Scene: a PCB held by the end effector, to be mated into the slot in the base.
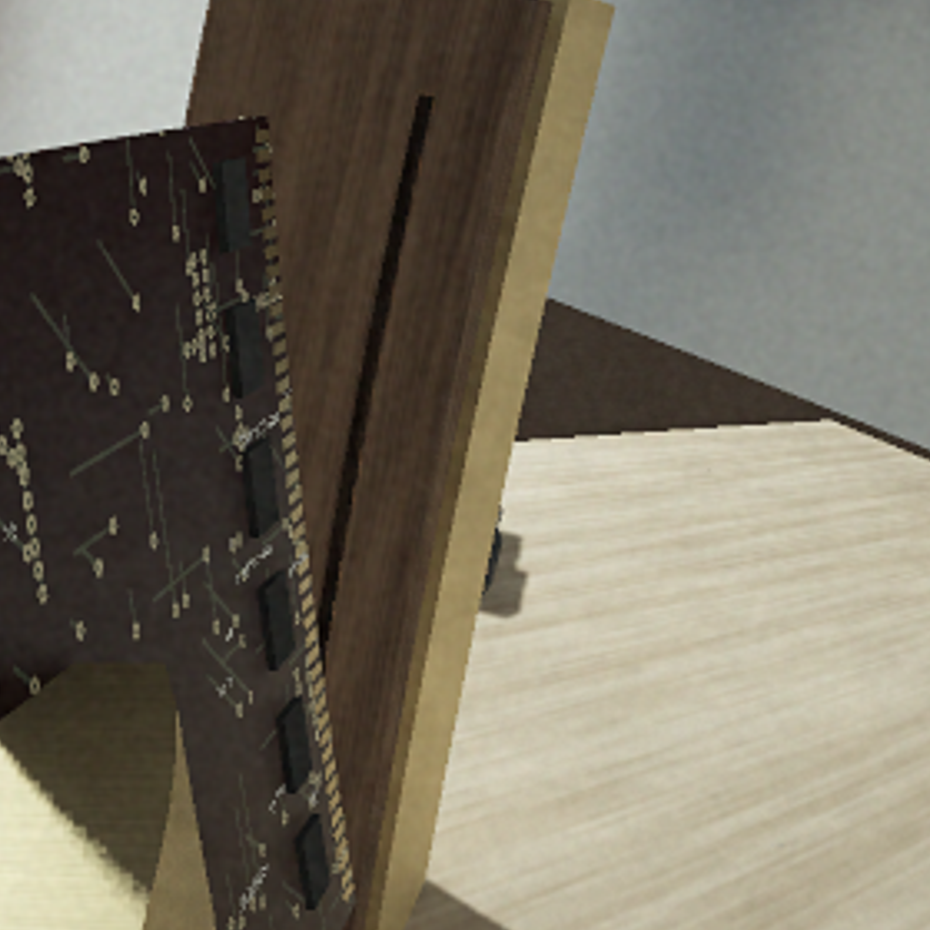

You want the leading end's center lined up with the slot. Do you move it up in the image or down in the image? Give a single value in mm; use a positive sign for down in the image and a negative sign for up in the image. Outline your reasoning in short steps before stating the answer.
Leading end at (299, 537), slot at (353, 447)
Gap along the axis ≈ 32.3 mm
Pushed straight in, it lands at (374, 464)
Its miss has a component of 16.8 px down in the image
Scale that way ≈ 7.62 px/mm
Offset = 16.8 / 7.62 = 2.2 mm
So: -2.2
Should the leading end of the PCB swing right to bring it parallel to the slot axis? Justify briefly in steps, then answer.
Leading end at (299, 537)
30 mm back along its center line: (196, 636)
If it were straight, that would be at (204, 633)
The difference has a component of 8.5 px left
At about 10.03 px/mm, that's 8.5 / 10.03 = 0.8 mm
Its rear end leans asin(0.8 / 30) = 2° that way, so its leading end points right
So: No
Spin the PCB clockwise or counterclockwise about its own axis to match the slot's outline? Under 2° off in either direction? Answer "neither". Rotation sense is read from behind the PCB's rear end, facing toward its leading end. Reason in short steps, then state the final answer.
Across its leading end, its midline runs from (262, 137) to (347, 885)
Matched to the slot, that would run from (371, 145) to (253, 869)
So it's rolled about 16° counterclockwise
So: Clockwise
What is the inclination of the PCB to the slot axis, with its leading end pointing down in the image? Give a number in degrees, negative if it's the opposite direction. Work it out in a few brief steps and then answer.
Leading end at (299, 537)
30 mm back along its center line: (196, 636)
If it were straight, that would be at (204, 633)
The difference has a component of 3.8 px down in the image
At about 10.37 px/mm, that's 3.8 / 10.37 = 0.4 mm
Its rear end leans asin(0.4 / 30) = 1° that way, so its leading end points up in the image
So: -1
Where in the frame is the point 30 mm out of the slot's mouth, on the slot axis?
(282, 511)
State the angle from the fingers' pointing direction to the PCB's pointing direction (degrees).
2
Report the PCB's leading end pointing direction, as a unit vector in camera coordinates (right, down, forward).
[0.06, -0.31, 0.95]
